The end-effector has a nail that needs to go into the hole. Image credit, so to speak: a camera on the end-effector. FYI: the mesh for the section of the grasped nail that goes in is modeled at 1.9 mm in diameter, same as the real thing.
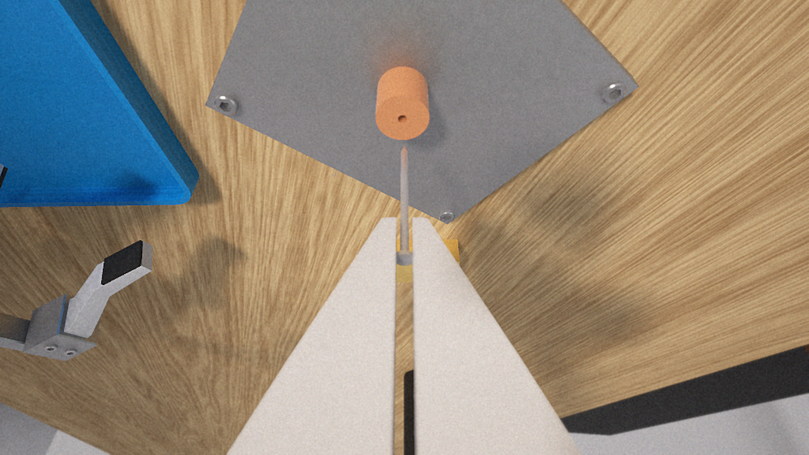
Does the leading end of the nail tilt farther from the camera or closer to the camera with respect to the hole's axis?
Farther
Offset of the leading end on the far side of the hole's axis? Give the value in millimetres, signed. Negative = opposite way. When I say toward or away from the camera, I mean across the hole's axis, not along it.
+1.9
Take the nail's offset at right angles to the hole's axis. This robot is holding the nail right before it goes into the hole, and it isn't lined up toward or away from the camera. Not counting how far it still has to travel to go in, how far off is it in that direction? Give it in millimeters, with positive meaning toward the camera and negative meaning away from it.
-1.9 mm
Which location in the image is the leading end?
(404, 146)
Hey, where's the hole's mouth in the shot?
(402, 118)
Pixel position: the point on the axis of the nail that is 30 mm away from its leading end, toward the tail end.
(404, 229)
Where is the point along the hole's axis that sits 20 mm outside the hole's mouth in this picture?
(402, 168)
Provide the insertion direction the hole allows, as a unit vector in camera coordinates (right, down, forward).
[0.00, -0.80, 0.60]
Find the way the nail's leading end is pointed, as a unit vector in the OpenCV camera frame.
[0.00, -0.75, 0.66]
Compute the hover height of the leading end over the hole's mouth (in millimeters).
9.5 mm
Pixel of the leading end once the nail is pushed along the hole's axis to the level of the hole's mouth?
(404, 124)
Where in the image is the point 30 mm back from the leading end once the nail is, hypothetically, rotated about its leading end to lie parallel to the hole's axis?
(404, 235)
